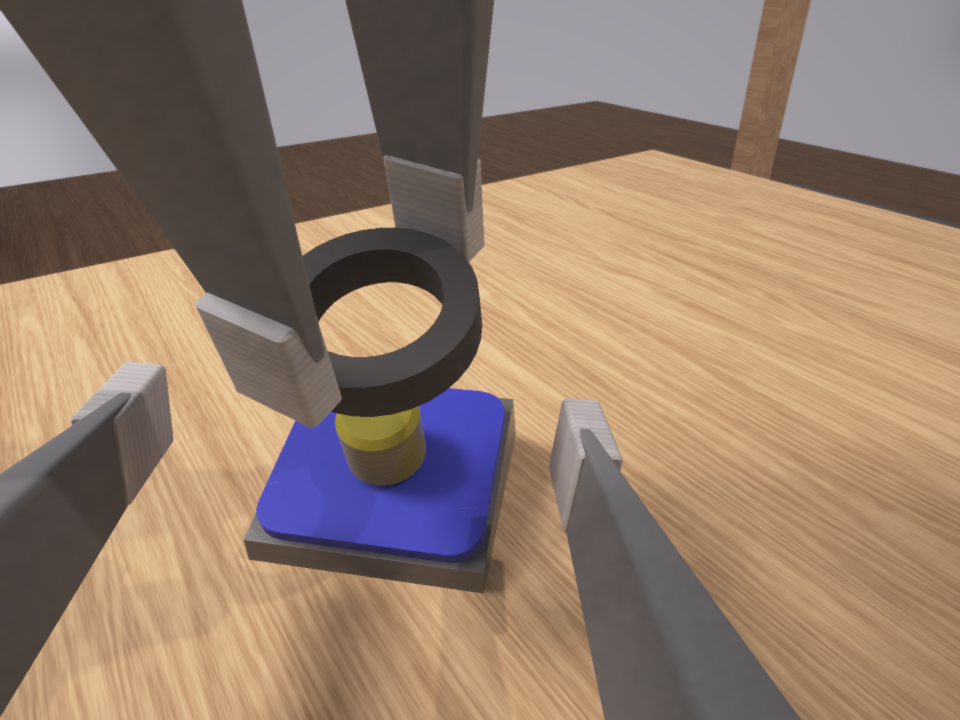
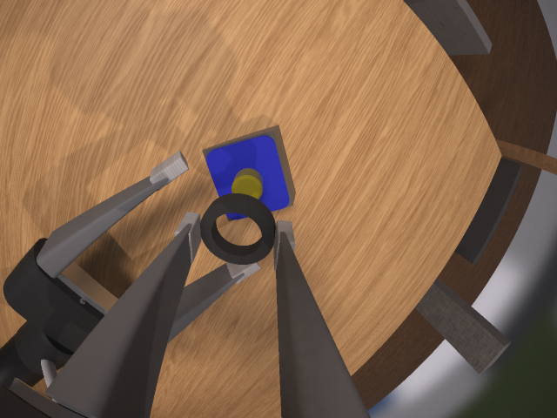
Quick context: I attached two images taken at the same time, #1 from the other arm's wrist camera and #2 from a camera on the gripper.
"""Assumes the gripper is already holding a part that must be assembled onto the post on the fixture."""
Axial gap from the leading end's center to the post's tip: 35.3 mm
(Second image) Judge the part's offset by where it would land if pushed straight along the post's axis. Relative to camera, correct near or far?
Near
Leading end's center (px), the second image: [239, 226]
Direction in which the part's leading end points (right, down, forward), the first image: [0.07, 0.61, 0.79]
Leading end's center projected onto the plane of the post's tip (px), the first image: [402, 427]
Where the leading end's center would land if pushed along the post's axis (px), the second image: [244, 202]
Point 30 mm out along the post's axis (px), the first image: [356, 332]
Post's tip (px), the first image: [376, 411]
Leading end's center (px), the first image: [381, 331]
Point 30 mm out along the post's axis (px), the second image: [243, 209]
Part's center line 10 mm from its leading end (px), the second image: [236, 234]
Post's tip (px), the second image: [246, 190]
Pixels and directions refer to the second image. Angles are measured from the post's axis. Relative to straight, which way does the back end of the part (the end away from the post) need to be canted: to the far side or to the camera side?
Camera side
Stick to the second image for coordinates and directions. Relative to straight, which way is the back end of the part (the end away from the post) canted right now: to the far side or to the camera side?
Far side
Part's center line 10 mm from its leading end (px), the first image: [372, 301]
